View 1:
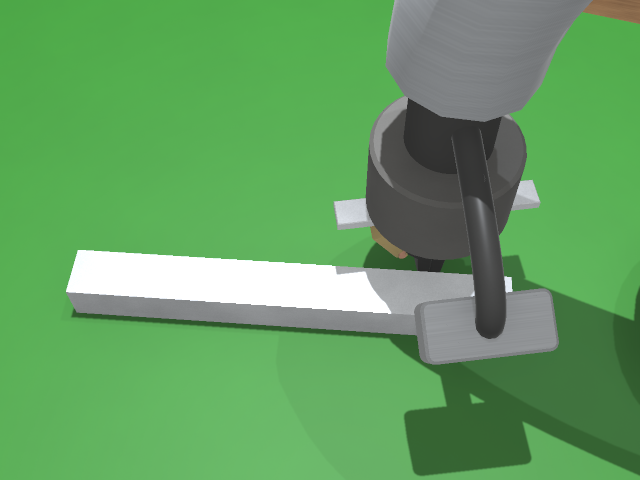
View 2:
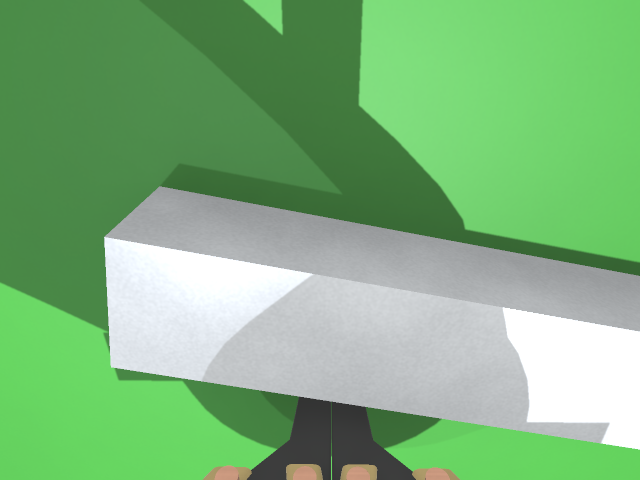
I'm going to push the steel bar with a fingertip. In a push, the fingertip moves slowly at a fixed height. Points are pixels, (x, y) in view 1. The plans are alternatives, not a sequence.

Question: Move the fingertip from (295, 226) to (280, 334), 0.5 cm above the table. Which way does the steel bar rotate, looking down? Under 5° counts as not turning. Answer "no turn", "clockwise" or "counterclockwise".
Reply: counterclockwise

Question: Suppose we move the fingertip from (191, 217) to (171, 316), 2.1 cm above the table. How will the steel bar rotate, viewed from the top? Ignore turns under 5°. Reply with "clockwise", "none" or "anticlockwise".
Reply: anticlockwise

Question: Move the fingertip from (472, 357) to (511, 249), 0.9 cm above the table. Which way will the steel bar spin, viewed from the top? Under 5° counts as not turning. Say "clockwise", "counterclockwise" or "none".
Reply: counterclockwise

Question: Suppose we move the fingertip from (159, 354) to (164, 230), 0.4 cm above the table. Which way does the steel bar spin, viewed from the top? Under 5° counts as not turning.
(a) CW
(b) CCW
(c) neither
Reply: a

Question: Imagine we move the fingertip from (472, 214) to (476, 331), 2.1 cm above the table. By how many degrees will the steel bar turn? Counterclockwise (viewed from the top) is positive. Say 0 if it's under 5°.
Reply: -16

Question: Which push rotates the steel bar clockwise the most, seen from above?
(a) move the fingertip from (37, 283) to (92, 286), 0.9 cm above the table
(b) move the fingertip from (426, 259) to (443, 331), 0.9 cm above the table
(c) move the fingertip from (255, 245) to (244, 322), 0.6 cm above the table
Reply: (b)
